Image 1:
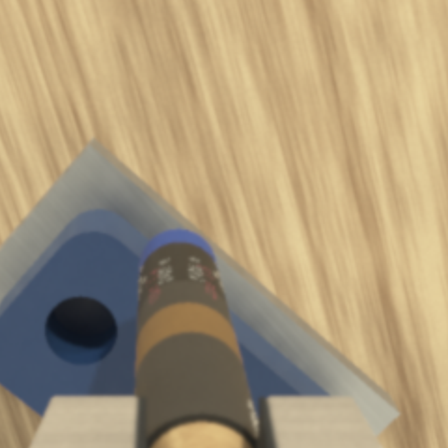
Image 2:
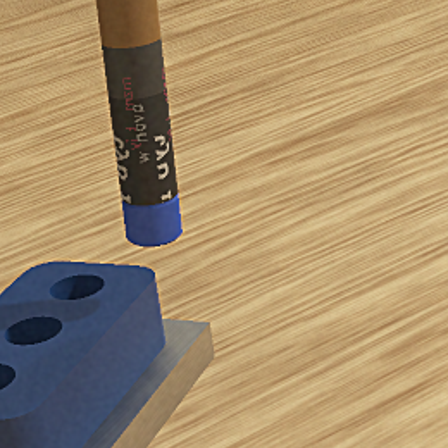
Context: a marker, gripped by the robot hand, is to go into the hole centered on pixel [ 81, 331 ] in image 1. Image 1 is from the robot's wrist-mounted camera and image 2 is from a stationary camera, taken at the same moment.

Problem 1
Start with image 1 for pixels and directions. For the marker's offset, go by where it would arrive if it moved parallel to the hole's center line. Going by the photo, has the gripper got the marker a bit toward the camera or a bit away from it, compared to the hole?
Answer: A bit toward the camera, 23.0 mm.
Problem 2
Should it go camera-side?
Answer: No.
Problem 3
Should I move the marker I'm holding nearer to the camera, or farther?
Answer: I should move it farther.
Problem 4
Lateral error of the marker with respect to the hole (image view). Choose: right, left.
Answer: Right
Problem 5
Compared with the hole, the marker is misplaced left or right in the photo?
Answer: Right
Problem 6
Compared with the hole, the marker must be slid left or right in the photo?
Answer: Left
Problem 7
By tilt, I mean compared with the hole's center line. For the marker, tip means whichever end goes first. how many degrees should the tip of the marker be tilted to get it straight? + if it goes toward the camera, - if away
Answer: +2°
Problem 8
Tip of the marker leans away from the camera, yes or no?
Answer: Yes
